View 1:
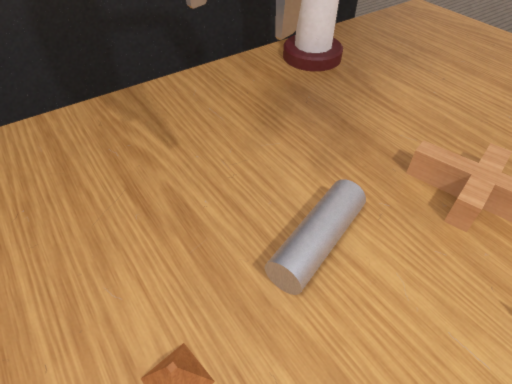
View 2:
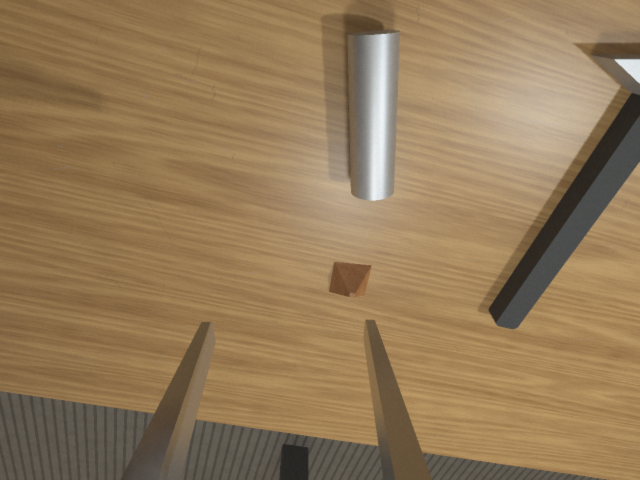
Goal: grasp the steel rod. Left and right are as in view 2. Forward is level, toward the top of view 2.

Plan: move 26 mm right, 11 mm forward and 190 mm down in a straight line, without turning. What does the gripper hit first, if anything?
The steel rod
